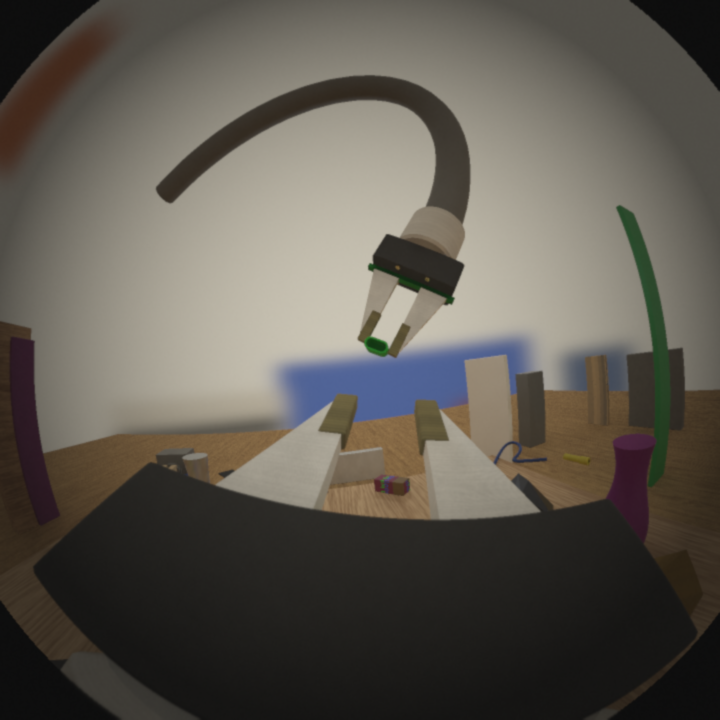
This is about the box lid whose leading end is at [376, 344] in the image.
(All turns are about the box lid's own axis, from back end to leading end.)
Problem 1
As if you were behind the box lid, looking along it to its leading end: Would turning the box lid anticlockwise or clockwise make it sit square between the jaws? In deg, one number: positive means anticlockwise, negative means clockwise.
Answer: 4.4

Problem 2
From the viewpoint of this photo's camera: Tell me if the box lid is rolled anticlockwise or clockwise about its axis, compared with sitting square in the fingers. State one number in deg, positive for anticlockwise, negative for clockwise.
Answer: 4.4
